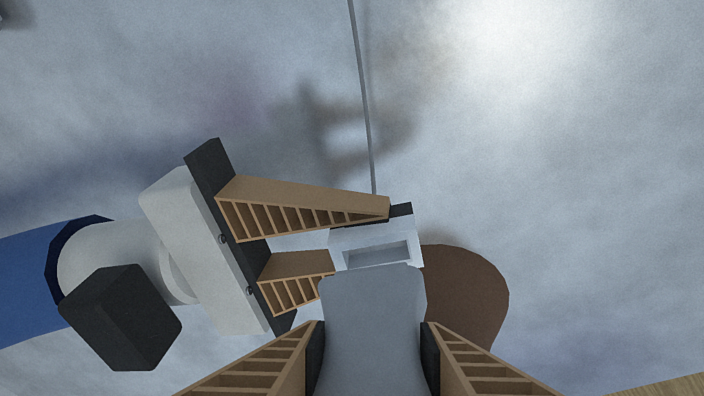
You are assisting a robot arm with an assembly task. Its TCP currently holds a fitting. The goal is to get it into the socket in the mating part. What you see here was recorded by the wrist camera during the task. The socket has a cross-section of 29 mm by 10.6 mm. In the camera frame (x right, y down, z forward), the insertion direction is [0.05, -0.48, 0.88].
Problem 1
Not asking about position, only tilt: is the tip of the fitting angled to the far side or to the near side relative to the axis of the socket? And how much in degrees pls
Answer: far side, 2°
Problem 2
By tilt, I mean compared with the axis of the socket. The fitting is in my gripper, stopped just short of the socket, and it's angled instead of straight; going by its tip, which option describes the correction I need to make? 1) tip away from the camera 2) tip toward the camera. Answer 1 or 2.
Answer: 2
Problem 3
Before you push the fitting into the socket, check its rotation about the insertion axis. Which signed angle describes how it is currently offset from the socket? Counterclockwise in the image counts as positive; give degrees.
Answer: -3°
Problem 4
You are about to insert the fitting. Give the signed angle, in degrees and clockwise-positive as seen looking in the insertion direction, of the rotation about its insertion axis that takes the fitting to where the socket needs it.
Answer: -3°
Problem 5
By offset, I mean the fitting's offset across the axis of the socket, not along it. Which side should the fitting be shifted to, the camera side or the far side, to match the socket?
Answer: The far side, 5 mm.
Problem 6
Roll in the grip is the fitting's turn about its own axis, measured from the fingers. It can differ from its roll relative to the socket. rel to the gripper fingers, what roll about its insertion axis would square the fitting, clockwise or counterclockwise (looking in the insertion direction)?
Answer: clockwise
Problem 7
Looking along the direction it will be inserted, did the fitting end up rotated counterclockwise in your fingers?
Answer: Yes
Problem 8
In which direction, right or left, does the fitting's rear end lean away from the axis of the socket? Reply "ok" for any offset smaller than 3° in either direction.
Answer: ok
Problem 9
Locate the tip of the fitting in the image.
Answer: (372, 275)
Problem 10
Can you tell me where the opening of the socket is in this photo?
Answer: (376, 256)
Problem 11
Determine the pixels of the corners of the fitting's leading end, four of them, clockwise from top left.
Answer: (336, 271), (405, 261), (408, 280), (341, 289)
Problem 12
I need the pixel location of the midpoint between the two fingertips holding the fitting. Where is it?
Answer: (372, 345)
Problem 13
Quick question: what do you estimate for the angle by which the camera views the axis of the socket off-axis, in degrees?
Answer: 38°
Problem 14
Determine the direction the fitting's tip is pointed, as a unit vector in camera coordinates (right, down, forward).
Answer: [0.04, -0.45, 0.89]
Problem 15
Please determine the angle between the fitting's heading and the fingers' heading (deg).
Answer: 28°
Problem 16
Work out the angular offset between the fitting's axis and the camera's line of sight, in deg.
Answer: 39°
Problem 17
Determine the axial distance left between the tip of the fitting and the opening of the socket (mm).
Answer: 19 mm
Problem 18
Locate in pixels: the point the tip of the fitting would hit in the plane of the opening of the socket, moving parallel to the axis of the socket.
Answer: (372, 247)
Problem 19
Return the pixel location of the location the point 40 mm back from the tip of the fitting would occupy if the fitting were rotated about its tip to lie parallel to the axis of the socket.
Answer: (372, 369)
